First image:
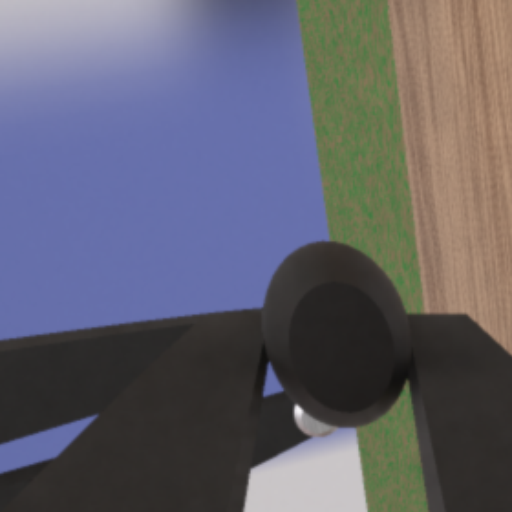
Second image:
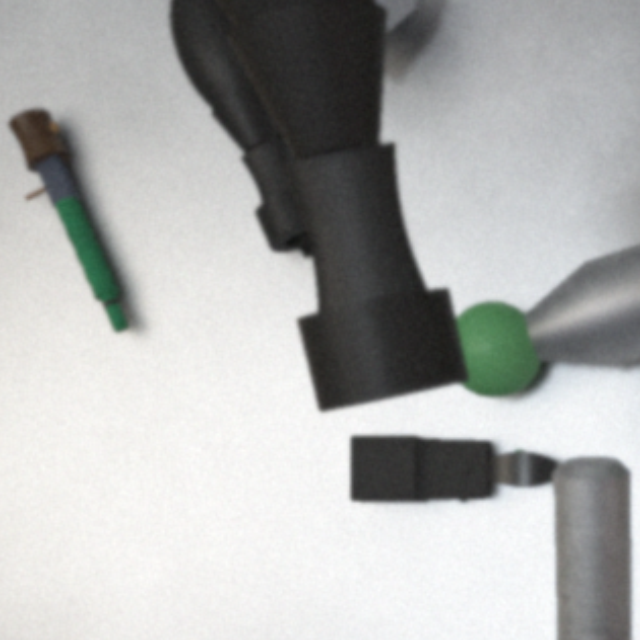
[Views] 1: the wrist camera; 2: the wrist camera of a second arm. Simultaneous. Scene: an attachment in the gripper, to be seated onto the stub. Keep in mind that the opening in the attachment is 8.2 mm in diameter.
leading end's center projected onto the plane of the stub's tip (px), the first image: [325, 288]
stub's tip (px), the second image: [592, 460]
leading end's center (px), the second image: [395, 397]
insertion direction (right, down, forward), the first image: [-0.01, -0.18, 0.98]
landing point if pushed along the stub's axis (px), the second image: [397, 450]
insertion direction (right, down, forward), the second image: [0.01, 0.97, 0.24]
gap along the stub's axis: 0.0056 m
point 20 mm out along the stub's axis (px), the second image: [589, 253]
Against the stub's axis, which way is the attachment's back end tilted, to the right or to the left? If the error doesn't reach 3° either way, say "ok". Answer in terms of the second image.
left
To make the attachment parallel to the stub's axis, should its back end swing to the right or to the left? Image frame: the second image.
right
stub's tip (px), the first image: [318, 417]
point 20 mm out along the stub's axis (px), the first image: [316, 469]
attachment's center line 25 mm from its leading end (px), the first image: [329, 311]
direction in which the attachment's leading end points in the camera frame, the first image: [-0.05, 0.03, 1.00]
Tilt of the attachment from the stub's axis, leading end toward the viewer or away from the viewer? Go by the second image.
toward
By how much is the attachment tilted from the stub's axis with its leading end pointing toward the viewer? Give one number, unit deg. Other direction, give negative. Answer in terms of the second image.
6
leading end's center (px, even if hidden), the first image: [324, 298]
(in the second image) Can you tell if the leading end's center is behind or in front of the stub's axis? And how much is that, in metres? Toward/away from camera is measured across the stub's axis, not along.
0.0085 m behind
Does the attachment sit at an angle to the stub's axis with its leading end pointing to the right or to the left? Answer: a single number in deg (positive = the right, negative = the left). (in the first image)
-2
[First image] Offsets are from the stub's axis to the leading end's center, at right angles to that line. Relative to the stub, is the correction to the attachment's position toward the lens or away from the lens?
Away from the lens
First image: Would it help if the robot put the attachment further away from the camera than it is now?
Yes
